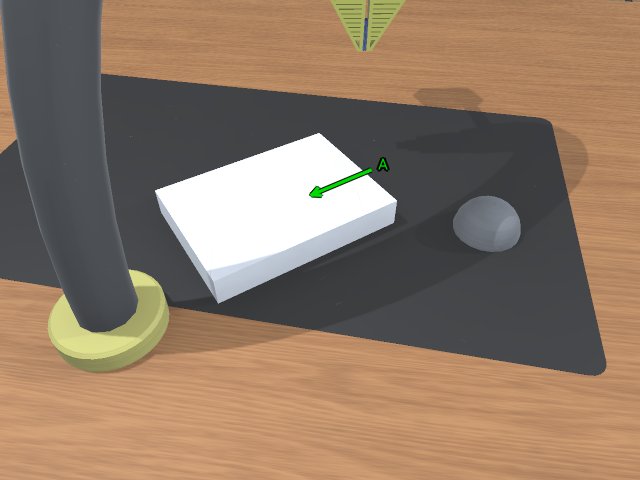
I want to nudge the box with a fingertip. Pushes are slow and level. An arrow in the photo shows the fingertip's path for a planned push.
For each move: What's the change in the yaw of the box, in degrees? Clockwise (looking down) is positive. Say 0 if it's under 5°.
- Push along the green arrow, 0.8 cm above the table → 0
